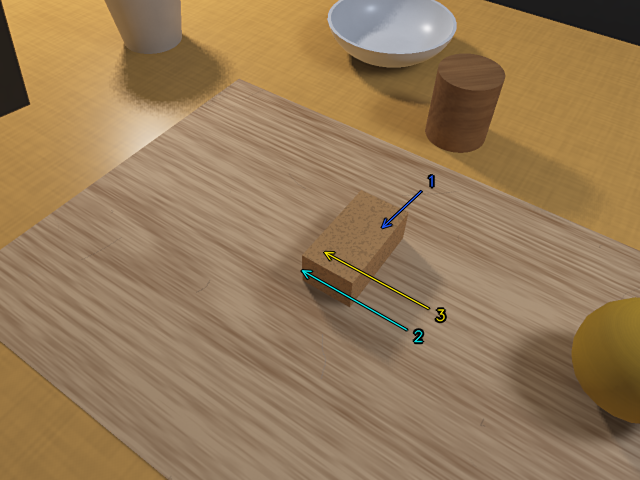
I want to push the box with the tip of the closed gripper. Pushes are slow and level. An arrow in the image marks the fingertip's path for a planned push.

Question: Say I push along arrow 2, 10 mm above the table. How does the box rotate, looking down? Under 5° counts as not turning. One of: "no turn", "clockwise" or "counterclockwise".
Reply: clockwise
